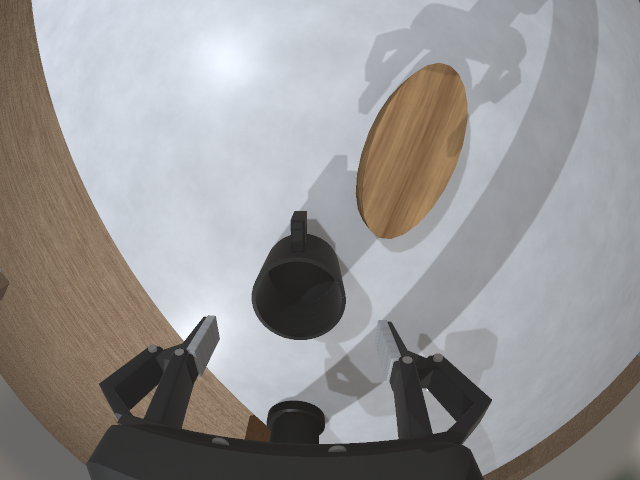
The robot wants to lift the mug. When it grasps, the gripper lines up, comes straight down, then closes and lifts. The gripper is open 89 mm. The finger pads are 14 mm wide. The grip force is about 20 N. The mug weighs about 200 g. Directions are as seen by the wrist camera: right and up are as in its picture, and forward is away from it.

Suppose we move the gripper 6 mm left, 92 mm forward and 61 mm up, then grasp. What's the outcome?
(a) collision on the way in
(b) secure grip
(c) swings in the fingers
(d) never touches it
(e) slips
b
